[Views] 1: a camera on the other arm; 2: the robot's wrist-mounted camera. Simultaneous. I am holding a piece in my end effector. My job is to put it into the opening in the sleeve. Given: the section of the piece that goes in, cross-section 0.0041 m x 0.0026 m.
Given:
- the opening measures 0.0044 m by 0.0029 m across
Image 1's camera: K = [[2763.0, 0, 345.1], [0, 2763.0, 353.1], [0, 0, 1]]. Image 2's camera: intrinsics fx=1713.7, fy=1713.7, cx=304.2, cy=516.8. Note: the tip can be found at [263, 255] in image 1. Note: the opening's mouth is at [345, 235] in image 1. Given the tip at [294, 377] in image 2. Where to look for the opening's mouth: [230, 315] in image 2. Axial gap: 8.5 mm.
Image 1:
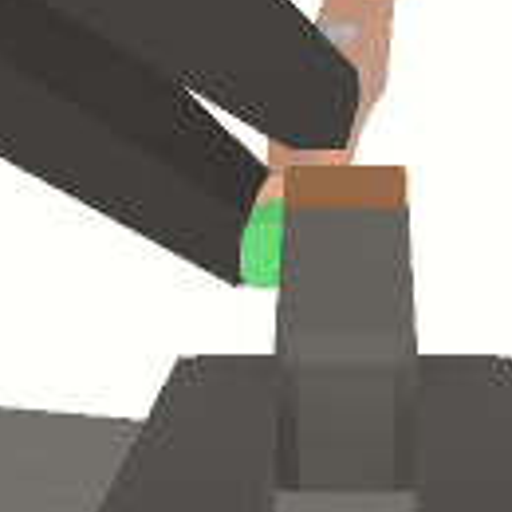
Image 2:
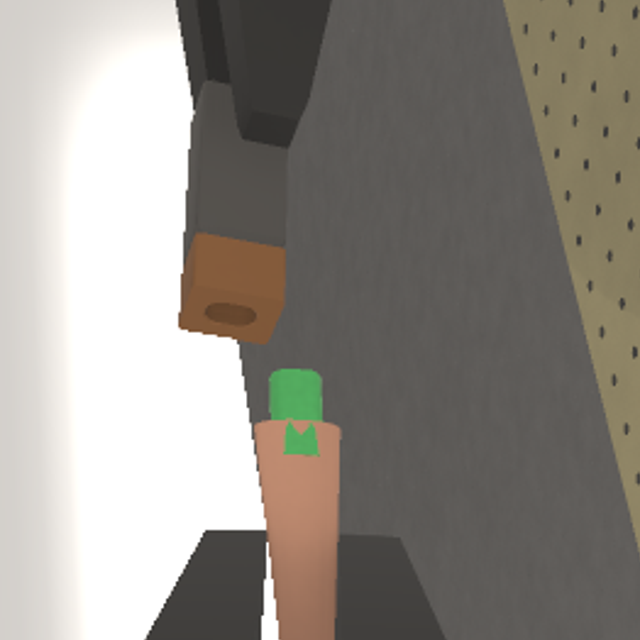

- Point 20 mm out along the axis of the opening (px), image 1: [345, 117]
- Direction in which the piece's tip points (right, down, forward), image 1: [-0.09, 0.31, -0.95]
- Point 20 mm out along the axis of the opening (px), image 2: [222, 521]
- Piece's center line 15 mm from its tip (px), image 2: [303, 549]
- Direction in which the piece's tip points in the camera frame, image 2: [-0.04, -0.91, 0.41]
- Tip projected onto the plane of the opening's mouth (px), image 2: [296, 291]
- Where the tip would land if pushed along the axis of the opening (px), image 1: [258, 312]
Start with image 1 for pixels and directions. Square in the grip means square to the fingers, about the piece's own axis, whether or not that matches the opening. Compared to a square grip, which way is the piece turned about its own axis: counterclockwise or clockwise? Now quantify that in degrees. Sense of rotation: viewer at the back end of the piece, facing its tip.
10° clockwise
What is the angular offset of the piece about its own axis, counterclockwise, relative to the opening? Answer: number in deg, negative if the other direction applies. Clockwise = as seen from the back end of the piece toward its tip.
5
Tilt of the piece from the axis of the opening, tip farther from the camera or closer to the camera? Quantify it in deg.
4° closer
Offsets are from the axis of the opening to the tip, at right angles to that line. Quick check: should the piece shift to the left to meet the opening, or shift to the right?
It should shift to the right.
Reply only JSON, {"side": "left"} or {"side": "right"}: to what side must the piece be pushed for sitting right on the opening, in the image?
{"side": "right"}
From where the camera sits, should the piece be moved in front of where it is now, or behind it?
in front
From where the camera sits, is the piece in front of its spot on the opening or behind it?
behind
